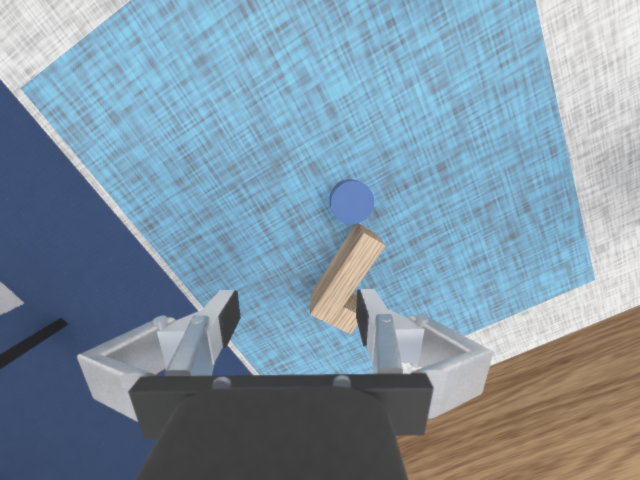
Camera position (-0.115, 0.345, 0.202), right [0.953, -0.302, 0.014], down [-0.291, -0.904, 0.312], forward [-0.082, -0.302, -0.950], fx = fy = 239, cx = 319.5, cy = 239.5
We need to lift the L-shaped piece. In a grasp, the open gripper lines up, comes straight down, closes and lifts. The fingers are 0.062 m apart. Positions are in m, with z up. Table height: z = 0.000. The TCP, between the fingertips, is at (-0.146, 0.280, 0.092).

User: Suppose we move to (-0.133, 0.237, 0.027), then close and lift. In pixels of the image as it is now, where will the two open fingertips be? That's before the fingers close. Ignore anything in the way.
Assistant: (297, 298) and (371, 297)

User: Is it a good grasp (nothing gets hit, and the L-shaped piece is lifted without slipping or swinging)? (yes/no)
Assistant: yes
